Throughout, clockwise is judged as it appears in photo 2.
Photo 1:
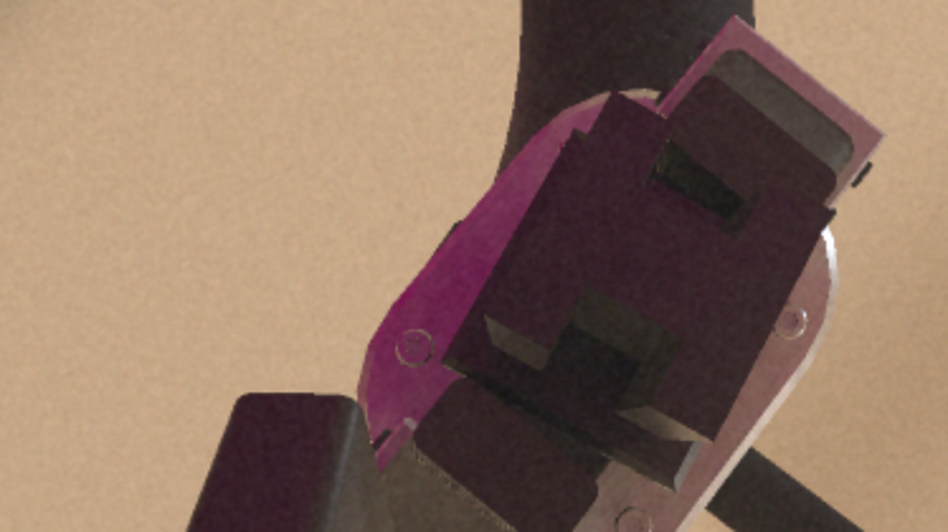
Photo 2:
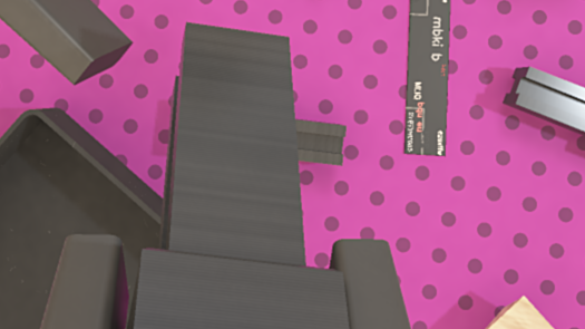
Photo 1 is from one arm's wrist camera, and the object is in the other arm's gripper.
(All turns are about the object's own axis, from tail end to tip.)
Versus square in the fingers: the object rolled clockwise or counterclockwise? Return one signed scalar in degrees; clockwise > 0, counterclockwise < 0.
9.9
